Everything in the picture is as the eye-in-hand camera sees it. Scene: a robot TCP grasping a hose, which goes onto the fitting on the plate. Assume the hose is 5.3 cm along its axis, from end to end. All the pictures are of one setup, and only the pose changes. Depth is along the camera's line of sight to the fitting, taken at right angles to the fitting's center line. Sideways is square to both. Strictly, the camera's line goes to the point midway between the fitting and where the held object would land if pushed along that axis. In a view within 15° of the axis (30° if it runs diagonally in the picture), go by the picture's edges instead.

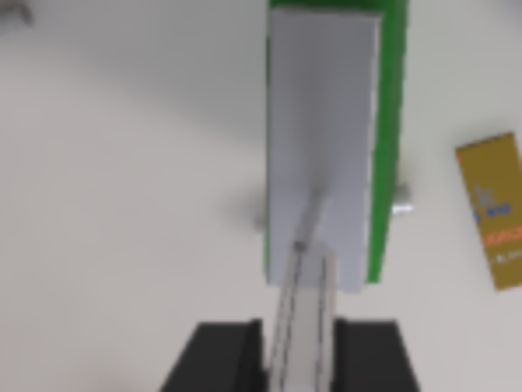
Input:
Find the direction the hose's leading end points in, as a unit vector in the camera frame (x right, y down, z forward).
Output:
[-0.02, -0.38, 0.92]

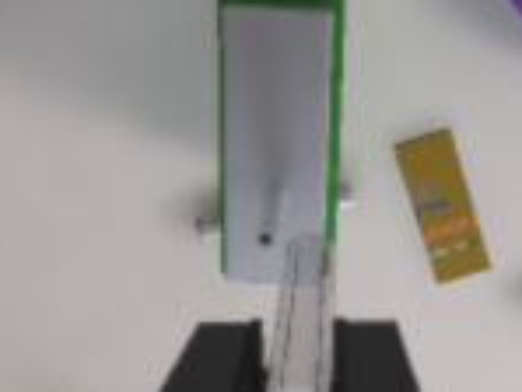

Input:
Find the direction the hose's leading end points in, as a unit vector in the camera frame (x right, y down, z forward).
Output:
[-0.03, -0.41, 0.91]

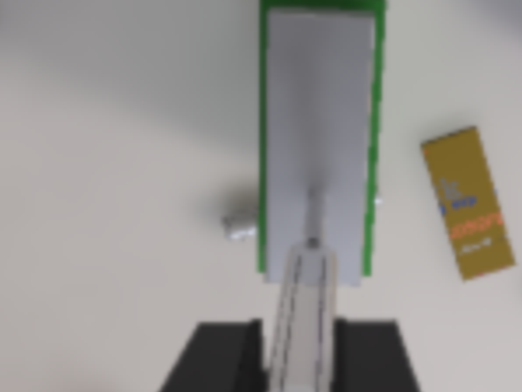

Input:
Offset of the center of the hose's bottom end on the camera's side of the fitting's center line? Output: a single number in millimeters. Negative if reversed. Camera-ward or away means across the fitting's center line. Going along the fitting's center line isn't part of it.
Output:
0

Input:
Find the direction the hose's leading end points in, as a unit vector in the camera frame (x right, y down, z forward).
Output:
[-0.02, -0.38, 0.92]

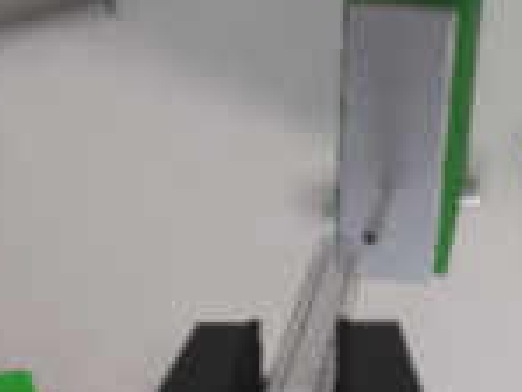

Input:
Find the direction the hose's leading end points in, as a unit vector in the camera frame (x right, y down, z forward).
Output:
[0.09, -0.41, 0.91]

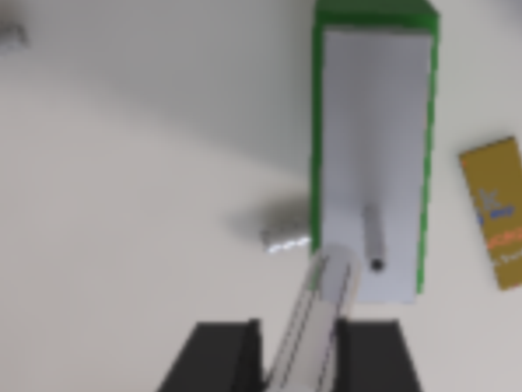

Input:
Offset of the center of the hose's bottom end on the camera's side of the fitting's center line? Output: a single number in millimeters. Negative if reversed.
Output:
3

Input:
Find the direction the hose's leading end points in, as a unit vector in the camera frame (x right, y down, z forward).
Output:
[0.07, -0.36, 0.93]

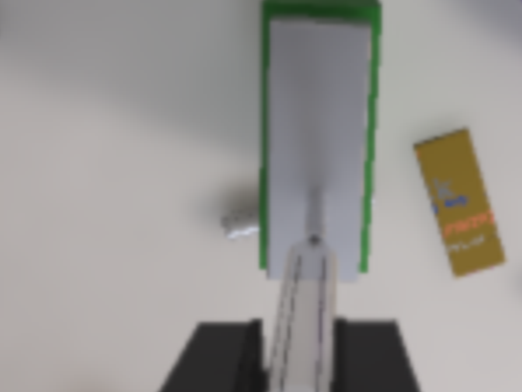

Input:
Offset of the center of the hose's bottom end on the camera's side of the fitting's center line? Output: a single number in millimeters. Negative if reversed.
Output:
3

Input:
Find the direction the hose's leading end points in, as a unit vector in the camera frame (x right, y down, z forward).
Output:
[-0.02, -0.38, 0.92]
